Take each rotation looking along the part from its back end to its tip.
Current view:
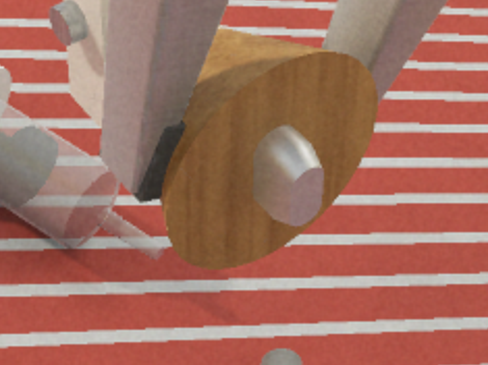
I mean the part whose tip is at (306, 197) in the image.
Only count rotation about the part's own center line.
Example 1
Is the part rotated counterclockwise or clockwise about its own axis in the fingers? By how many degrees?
Clockwise, 20°
